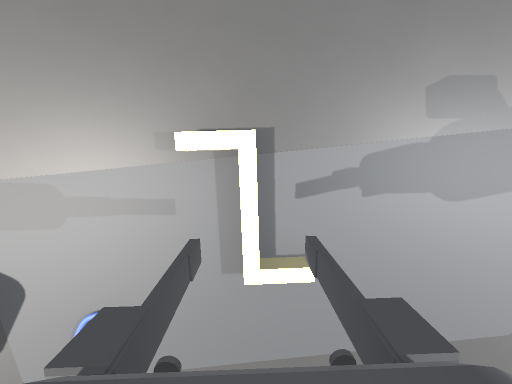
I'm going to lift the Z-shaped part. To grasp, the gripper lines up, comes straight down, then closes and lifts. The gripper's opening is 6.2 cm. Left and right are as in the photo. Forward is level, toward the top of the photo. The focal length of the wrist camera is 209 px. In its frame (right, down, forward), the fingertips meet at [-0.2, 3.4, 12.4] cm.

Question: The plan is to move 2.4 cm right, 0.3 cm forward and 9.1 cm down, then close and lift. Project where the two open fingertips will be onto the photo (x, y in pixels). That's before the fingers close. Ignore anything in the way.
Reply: [245, 206] and [305, 205]

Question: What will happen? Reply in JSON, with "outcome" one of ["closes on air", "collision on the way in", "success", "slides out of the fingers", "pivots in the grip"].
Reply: {"outcome": "collision on the way in"}
